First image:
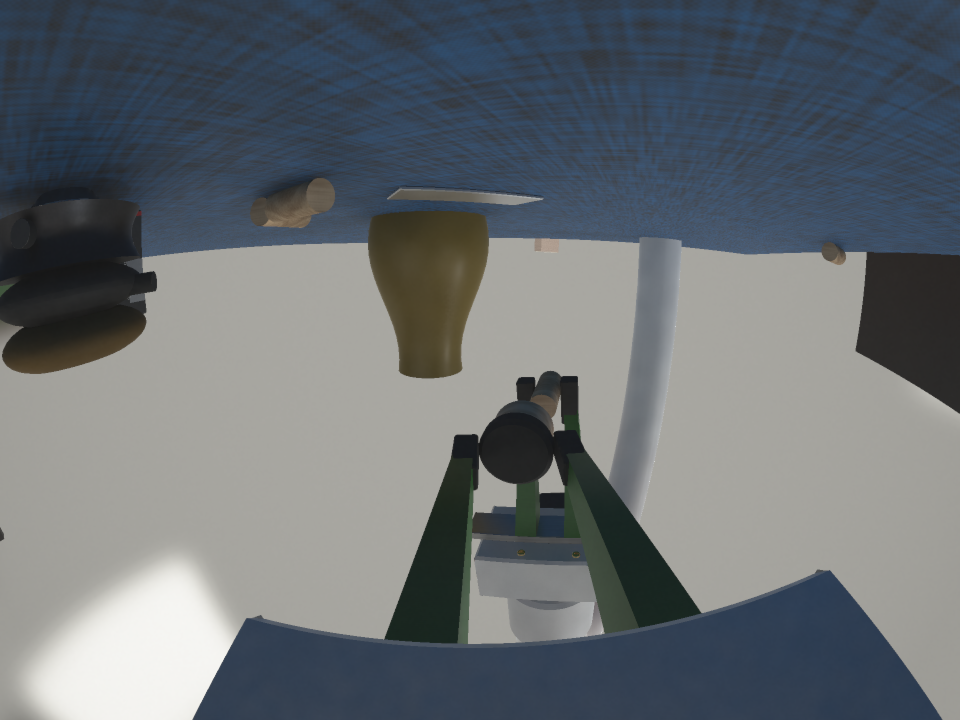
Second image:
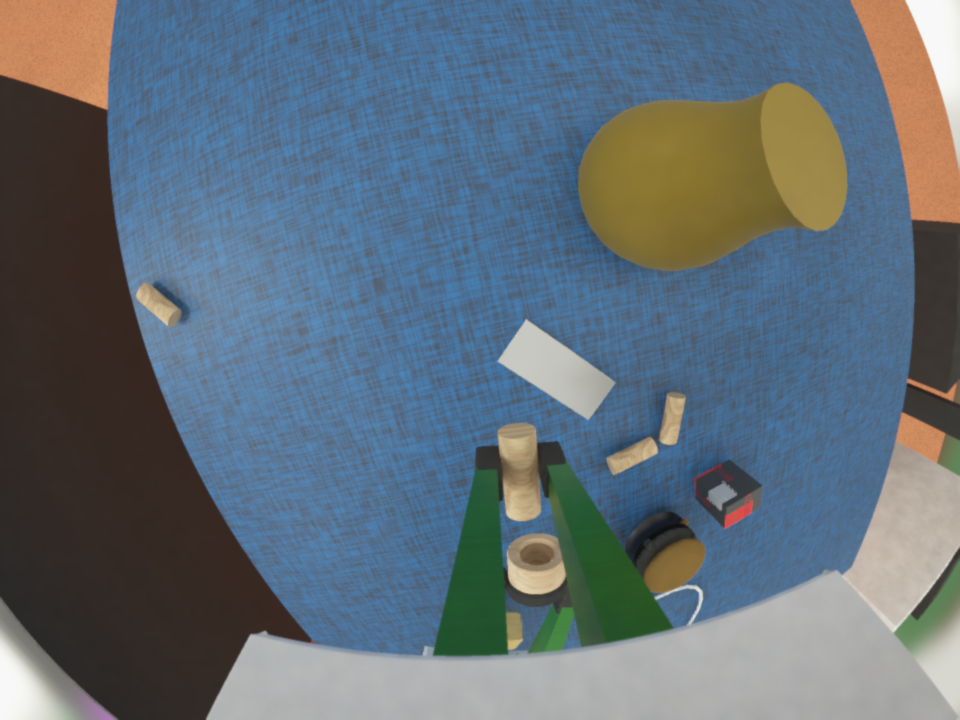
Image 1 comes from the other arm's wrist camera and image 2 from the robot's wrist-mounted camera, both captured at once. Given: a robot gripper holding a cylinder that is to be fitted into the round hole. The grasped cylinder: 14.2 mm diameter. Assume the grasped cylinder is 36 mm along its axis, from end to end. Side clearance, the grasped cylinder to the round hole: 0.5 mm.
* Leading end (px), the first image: (542,408)
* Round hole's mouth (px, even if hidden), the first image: (523,428)
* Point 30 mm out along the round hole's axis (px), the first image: (532,402)
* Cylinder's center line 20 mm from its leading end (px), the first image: (547,392)
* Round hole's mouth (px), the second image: (537,551)
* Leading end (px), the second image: (523,510)
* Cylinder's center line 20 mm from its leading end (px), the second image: (520,468)
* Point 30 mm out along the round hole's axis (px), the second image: (536,497)
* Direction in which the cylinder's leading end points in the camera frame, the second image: [0.12, 0.97, 0.22]
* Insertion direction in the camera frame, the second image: [0.08, 0.97, 0.24]
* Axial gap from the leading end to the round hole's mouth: 24 mm
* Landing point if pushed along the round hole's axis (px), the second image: (524,553)
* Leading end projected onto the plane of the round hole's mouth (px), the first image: (536,429)

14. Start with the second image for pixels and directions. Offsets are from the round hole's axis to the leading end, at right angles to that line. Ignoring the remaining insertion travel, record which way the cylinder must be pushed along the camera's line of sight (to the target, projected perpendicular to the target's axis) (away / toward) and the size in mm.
Away, 1 mm

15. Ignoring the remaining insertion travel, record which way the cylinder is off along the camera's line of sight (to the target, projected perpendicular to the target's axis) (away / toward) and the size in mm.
Toward, 1 mm

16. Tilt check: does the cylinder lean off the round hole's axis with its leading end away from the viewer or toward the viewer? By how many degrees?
1 degree toward

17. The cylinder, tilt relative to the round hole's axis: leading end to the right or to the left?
Right
